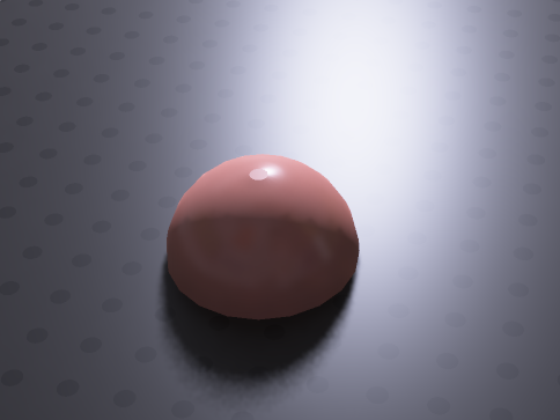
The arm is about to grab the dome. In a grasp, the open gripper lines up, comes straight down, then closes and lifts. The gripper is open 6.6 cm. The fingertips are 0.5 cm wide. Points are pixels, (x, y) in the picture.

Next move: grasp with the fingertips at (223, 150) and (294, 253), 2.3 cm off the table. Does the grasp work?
No
